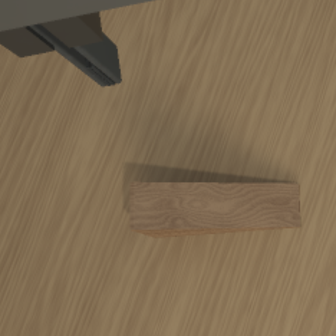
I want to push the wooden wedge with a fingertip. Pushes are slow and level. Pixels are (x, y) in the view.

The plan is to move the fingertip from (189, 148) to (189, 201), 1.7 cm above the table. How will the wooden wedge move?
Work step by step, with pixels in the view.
In the view, it goes mostly down.
The center of mass is at (200, 209).
The push's line passes left of the center of mass.
Pushing down, left of the center of mass, turns it counterclockwise.
Answer: It slides, and turns counterclockwise by about 15° (seen from above).
